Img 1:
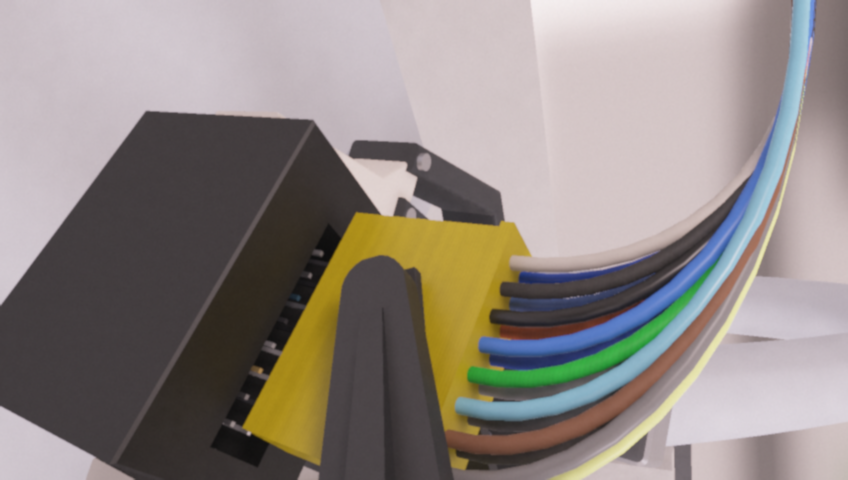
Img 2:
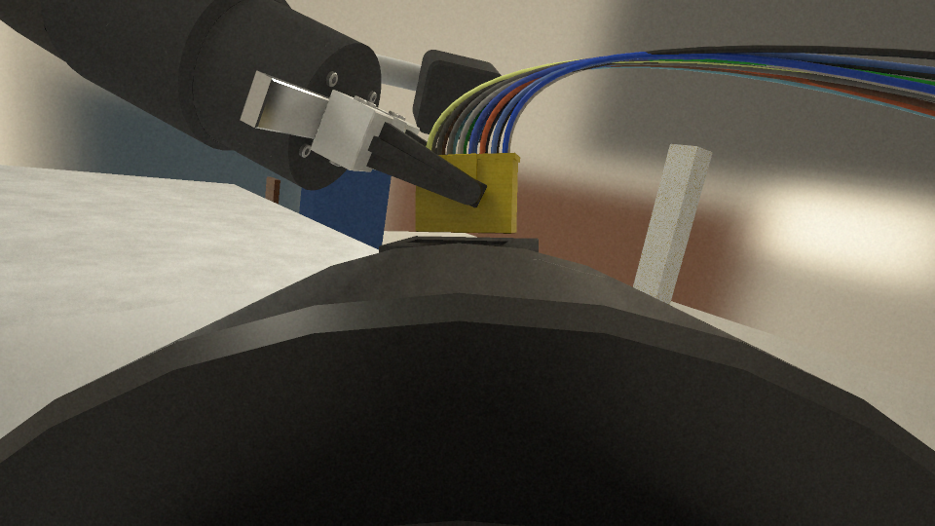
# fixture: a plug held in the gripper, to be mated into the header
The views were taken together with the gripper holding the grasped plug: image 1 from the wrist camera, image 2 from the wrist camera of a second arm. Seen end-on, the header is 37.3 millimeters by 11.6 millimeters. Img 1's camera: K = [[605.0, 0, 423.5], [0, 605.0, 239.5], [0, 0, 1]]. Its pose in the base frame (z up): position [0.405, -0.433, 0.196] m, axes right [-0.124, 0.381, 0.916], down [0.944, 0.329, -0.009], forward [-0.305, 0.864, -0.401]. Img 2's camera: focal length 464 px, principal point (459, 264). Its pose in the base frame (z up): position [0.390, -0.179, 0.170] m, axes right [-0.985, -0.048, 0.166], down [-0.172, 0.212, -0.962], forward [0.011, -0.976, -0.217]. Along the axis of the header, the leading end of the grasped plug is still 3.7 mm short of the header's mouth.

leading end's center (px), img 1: (321, 327)
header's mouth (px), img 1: (294, 341)
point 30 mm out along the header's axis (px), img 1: (464, 391)
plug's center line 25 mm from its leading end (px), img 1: (460, 360)
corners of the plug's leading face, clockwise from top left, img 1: (354, 212), (385, 249), (286, 451), (240, 427)
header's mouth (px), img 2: (457, 241)
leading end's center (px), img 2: (465, 232)
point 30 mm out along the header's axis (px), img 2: (456, 161)
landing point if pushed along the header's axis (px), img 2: (465, 242)
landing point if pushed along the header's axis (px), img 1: (304, 322)
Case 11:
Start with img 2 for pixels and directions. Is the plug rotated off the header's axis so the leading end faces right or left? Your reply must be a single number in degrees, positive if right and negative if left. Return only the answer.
-1
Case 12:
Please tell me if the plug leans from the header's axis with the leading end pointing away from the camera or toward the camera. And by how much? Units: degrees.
toward, 4°
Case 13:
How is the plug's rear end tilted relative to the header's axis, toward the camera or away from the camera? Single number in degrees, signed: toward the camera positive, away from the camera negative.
-4
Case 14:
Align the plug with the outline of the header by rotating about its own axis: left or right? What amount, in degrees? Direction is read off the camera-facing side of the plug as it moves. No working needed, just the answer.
right, 1°
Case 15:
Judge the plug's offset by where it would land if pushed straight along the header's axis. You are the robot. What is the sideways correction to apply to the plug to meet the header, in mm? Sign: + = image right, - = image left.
-3 mm
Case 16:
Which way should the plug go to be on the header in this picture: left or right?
left
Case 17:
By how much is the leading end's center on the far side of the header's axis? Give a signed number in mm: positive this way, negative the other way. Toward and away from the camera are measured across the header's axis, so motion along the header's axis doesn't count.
-1
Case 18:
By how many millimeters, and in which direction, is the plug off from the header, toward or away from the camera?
1 mm toward the camera
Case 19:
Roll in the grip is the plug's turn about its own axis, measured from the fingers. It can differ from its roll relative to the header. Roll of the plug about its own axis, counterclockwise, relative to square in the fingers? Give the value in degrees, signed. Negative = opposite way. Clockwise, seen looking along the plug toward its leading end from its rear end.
-4
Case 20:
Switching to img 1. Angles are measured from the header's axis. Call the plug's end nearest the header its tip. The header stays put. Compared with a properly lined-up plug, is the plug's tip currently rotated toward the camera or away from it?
The tip is rotated 4° away from the camera.
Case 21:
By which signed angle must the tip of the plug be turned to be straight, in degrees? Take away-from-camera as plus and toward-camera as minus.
-4°
